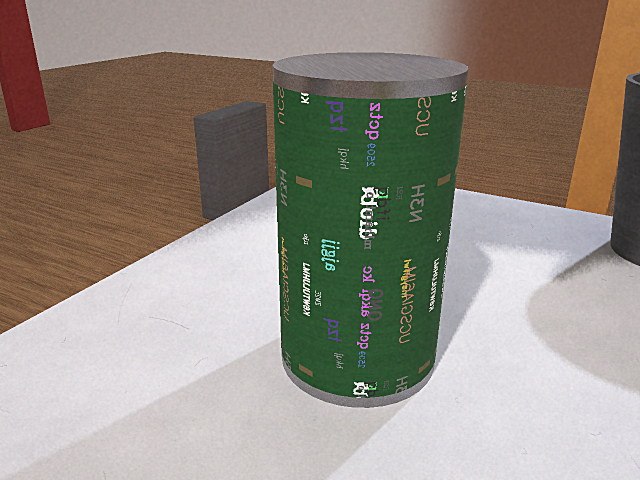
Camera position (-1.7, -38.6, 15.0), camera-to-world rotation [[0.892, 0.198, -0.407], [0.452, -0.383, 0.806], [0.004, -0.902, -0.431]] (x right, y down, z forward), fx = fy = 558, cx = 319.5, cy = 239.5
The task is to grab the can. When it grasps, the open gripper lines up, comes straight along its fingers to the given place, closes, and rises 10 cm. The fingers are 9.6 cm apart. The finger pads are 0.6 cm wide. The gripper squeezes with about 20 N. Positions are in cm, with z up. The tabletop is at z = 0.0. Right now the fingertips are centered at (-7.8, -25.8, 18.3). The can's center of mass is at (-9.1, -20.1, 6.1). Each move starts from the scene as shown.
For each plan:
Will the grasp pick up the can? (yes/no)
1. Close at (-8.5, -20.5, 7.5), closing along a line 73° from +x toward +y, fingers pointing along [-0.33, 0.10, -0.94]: yes
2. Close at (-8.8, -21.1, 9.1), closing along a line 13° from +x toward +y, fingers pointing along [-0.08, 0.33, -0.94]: yes
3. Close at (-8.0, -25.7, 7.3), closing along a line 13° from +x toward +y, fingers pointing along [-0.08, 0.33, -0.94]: no
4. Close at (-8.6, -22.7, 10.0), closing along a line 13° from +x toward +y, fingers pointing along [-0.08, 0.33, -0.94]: no
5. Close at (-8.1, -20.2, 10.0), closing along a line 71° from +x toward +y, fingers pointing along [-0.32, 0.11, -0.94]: yes
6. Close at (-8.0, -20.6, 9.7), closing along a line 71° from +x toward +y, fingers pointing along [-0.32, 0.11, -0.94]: yes
